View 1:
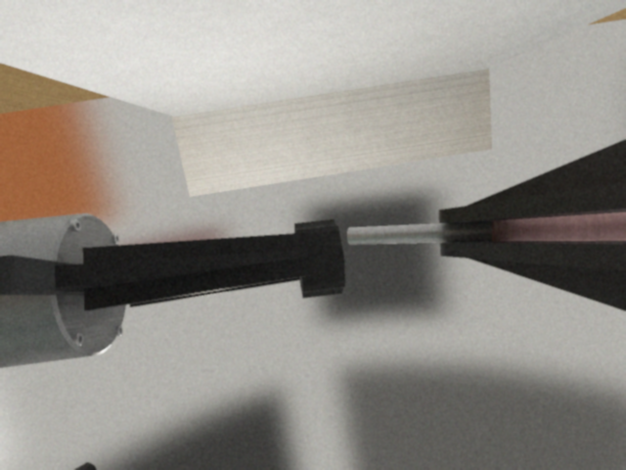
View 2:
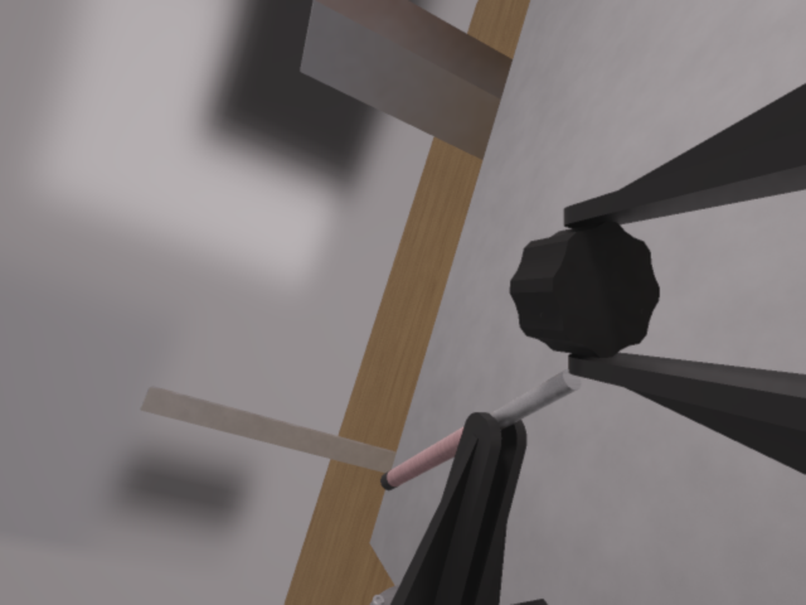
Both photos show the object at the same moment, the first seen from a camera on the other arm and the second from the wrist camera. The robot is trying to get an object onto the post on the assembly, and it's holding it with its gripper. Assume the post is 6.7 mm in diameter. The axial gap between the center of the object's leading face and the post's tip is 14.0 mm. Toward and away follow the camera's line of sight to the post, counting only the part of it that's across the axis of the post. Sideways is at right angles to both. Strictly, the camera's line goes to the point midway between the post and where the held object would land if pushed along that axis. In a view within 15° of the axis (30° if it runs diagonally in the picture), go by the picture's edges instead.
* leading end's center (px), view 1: [338, 256]
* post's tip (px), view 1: [350, 236]
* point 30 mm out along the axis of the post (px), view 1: [284, 238]
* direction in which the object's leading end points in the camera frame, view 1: [0.99, -0.11, 0.09]
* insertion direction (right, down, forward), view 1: [0.90, -0.03, -0.44]
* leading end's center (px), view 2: [560, 291]
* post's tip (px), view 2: [572, 379]
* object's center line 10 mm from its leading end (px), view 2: [585, 290]
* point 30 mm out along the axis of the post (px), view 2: [656, 332]
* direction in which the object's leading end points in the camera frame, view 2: [-0.35, 0.00, 0.94]
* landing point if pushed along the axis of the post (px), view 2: [529, 315]
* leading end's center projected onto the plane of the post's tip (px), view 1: [367, 255]
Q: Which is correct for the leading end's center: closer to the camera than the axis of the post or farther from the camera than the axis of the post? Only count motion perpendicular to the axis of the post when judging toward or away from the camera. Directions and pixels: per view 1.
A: farther
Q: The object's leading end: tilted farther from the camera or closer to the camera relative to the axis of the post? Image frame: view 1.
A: farther
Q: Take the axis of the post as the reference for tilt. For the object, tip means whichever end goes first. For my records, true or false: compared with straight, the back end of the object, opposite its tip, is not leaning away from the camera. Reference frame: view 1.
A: True
